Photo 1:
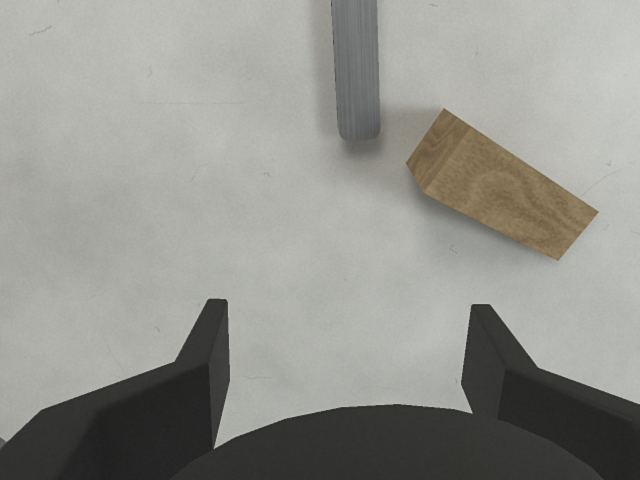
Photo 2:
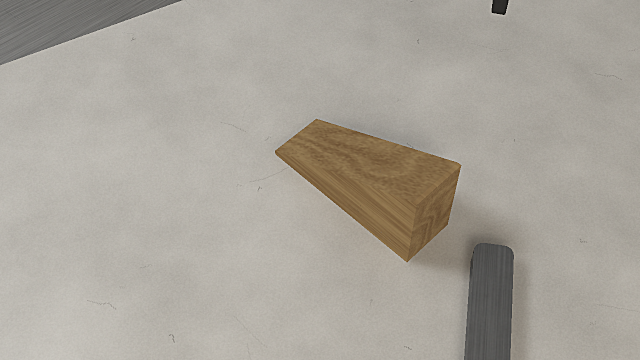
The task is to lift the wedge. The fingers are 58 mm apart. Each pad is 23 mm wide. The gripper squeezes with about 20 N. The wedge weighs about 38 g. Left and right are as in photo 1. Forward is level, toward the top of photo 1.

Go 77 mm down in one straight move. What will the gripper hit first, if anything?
Nothing
